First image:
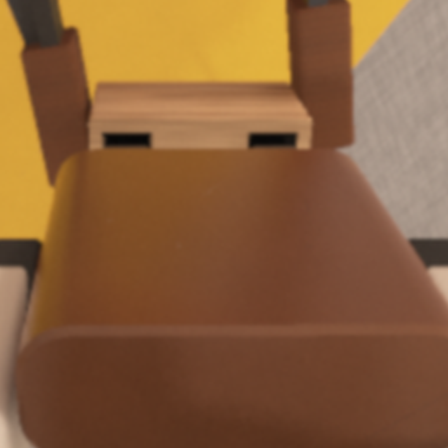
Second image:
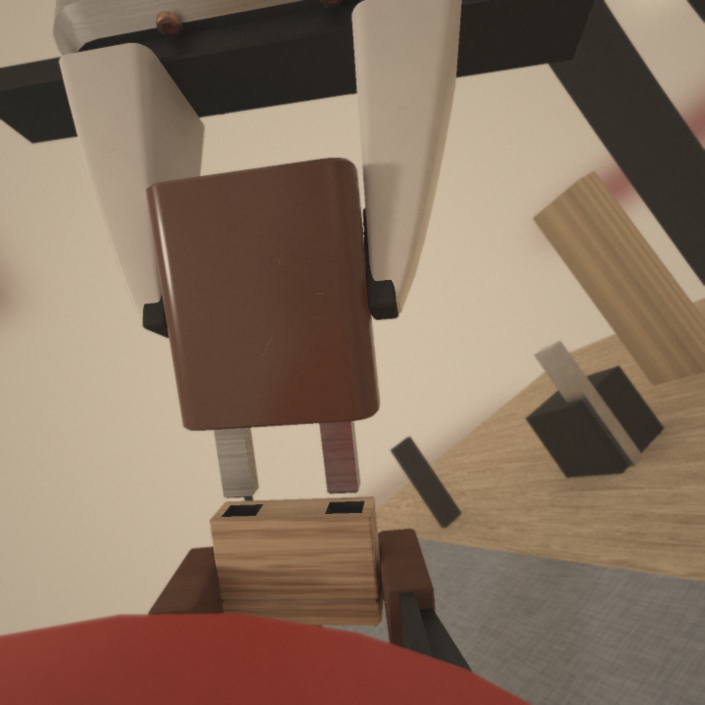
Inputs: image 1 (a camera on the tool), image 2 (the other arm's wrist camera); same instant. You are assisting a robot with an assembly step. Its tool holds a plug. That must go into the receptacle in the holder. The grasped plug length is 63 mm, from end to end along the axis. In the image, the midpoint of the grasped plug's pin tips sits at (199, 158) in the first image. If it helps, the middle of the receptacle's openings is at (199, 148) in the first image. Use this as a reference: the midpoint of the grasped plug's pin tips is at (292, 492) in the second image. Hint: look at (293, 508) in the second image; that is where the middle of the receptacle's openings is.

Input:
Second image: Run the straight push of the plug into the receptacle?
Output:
Yes. It's lined up and straight, so push it straight in.
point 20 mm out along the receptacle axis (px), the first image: (208, 196)
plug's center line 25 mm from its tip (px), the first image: (213, 225)
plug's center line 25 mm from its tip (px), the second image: (277, 374)
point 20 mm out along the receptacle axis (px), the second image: (281, 415)
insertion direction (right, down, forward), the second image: [0.10, 0.99, 0.14]
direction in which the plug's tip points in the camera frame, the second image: [0.10, 0.98, 0.14]
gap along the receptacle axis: 3.5 mm
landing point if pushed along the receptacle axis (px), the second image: (294, 507)
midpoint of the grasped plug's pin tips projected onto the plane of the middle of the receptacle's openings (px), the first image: (198, 151)
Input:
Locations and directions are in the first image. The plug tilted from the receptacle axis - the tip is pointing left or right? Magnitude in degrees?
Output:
0°
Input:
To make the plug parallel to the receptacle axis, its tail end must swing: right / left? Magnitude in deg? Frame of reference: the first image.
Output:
0°
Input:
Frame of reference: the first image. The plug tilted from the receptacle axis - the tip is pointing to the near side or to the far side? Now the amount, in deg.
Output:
0°
